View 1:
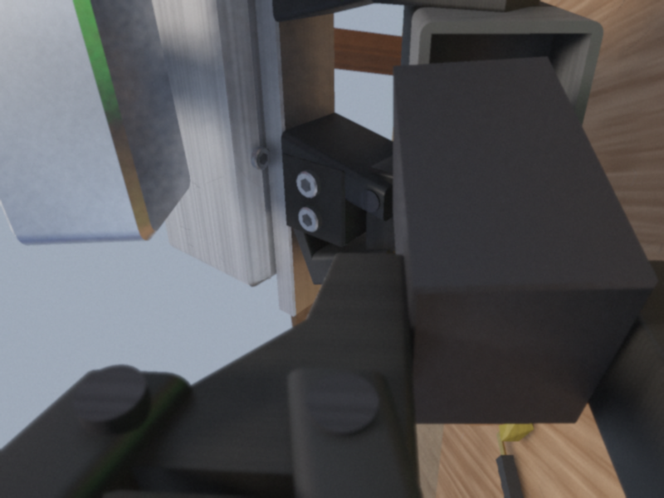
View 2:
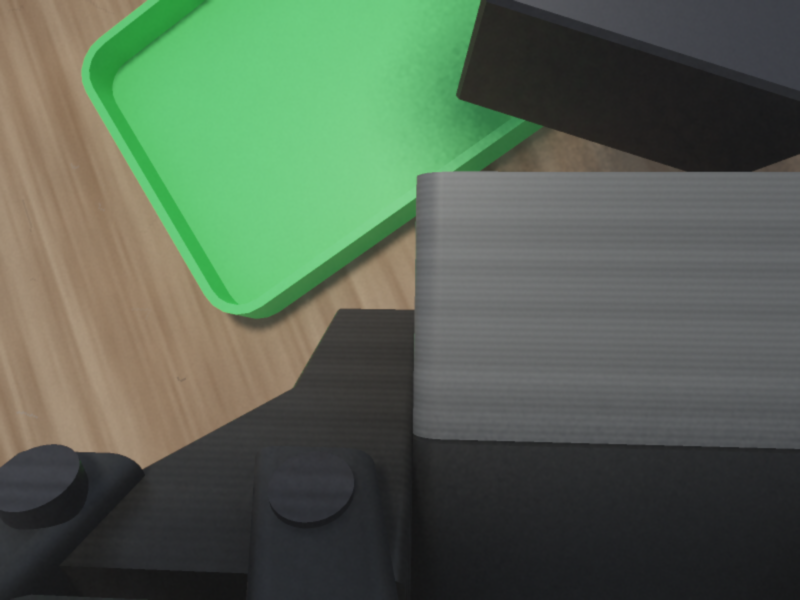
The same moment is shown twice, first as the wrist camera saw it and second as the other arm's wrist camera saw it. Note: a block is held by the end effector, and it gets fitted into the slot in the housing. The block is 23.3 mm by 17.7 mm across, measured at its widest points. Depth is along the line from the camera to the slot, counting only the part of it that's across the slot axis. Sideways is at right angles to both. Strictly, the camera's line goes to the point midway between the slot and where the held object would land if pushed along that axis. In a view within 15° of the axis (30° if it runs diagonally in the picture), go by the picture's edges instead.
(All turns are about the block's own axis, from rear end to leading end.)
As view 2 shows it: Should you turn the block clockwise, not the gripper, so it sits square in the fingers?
No
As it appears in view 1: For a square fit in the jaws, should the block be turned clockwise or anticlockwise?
Clockwise
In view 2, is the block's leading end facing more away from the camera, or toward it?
Toward
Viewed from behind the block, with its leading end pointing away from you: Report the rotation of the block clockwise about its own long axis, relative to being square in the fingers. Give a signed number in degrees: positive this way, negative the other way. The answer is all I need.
-3
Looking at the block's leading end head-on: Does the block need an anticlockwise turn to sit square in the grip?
Yes
